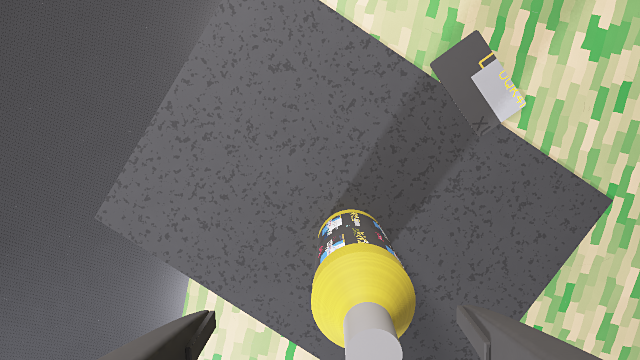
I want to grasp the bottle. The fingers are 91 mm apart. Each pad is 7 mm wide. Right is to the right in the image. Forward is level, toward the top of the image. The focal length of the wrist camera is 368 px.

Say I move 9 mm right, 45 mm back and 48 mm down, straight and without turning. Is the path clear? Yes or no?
Yes

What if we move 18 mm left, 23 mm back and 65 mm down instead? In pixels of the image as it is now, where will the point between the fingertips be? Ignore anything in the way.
(301, 298)

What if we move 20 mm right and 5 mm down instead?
(385, 310)
